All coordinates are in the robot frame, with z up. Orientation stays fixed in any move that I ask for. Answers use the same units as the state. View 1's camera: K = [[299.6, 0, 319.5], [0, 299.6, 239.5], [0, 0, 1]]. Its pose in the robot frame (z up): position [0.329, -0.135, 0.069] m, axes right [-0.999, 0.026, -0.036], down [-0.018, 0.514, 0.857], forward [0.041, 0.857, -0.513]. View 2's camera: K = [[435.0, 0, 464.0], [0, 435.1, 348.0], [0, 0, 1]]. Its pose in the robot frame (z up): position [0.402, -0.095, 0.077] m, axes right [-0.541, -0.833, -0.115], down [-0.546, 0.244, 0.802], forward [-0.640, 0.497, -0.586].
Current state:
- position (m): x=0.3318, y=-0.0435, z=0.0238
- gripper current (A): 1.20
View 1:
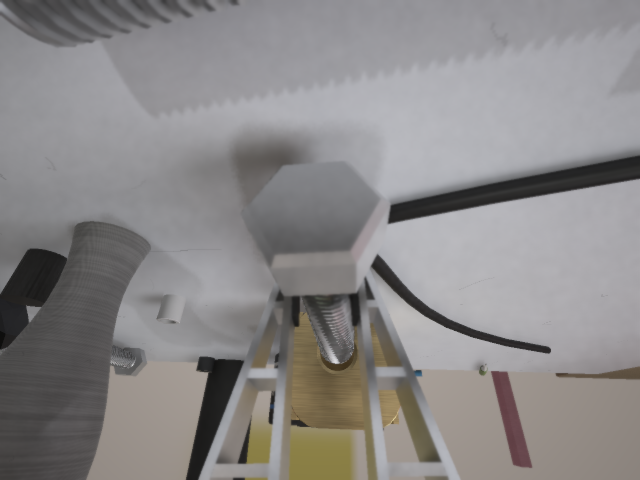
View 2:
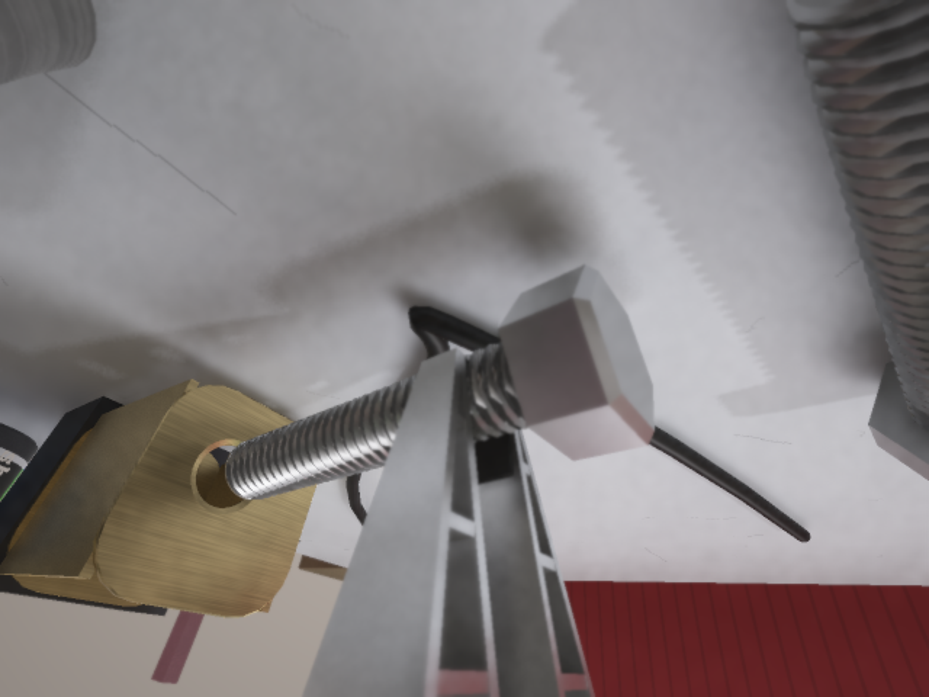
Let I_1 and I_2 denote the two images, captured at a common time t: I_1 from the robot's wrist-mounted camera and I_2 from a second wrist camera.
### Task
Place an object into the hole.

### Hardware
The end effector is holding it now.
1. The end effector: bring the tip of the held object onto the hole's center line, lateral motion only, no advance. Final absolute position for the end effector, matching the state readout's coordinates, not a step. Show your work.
Now at x=0.3318, y=-0.0435, z=0.0238
Move by x=-0.0004, y=0.0000, z=0.0004
x: 0.3318 - 0.0004 = 0.3314
y: -0.0435 + 0.0000 = -0.0435
z: 0.0238 + 0.0004 = 0.0242
Answer: x=0.3314, y=-0.0435, z=0.0242
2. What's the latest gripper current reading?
1.20 A
